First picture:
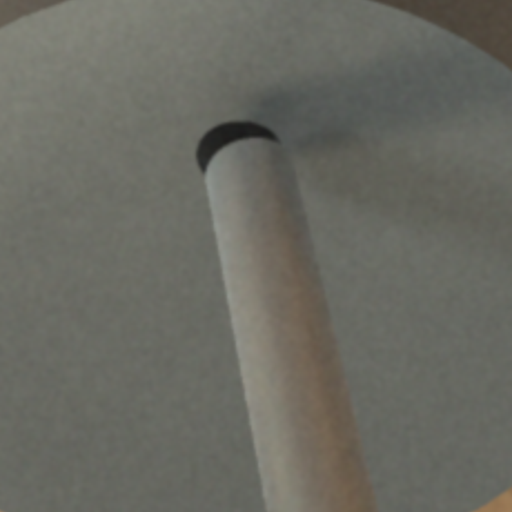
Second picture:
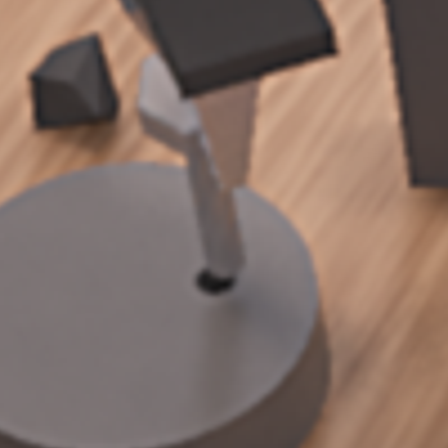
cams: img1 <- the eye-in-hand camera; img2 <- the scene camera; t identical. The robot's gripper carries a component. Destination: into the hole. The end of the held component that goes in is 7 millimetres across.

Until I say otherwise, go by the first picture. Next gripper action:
Swing the component's back end 10° left, pivoting on its tip. Move the component 1 mm left and 2 mm farther from the camera. Then guide it straight in.
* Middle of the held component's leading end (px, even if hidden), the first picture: (248, 164)
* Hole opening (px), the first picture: (240, 155)
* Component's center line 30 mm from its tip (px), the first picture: (311, 458)
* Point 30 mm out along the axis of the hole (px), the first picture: (225, 438)
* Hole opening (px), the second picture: (215, 279)
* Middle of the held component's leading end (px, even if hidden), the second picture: (226, 263)
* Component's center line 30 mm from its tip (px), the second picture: (206, 163)
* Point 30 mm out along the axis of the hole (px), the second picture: (187, 157)
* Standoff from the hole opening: 4 mm
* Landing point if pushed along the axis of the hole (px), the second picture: (229, 278)
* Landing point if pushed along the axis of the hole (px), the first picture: (249, 133)
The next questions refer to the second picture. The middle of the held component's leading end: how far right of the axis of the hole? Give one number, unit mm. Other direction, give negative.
2
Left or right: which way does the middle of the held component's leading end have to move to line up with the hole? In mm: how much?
Left, 2 mm
